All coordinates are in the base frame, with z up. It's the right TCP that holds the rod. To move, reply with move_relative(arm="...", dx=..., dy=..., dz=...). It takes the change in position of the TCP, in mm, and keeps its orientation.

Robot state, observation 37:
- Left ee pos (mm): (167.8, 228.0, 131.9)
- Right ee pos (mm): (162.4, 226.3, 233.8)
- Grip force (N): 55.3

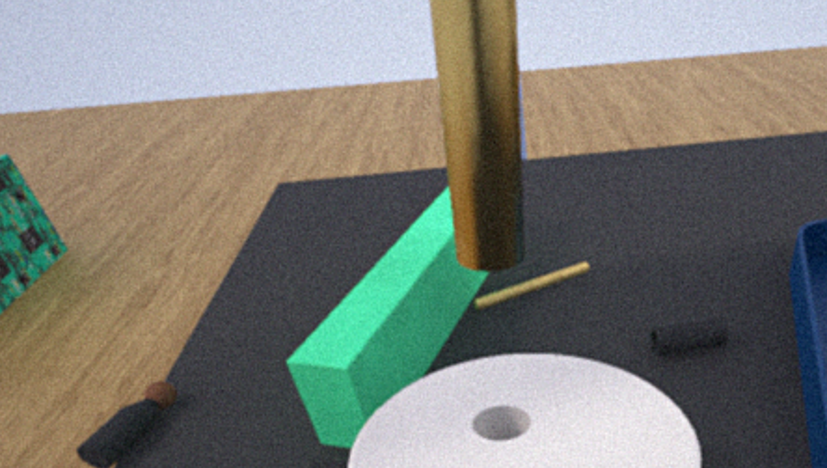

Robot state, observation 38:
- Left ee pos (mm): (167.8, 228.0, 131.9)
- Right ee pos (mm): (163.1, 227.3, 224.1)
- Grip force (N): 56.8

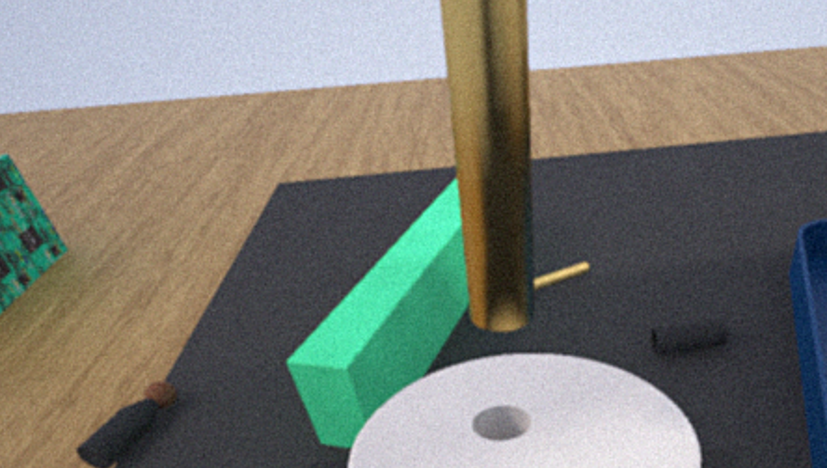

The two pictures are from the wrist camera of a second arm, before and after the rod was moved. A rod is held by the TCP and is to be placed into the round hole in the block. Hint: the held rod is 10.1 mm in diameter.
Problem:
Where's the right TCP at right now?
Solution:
(163.1, 227.3, 224.1)
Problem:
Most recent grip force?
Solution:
56.8 N
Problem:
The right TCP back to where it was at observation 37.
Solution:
move_relative(arm="right", dx=-0.7, dy=-1.0, dz=9.7)
